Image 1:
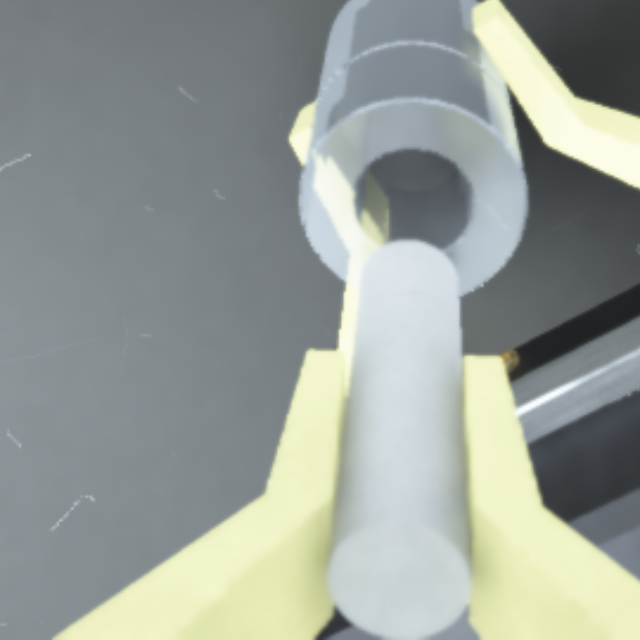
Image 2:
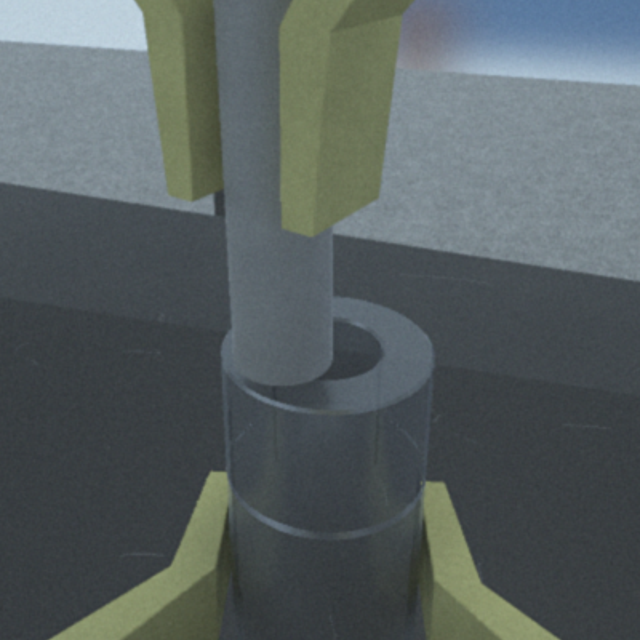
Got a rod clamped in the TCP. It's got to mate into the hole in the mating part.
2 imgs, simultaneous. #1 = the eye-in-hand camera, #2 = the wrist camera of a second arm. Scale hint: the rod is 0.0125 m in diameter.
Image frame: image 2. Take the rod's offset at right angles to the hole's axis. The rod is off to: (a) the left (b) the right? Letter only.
a
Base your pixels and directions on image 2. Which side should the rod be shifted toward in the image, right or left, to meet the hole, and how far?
Right, 5.8 mm
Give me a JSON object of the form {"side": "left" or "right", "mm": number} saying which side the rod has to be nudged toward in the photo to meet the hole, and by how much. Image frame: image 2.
{"side": "right", "mm": 5.8}
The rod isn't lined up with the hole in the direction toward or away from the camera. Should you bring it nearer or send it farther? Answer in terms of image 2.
Farther
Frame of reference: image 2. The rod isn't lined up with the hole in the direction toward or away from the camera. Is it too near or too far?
Too near
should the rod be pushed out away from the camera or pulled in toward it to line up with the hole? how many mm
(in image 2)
pushed out away from the camera, 7.5 mm
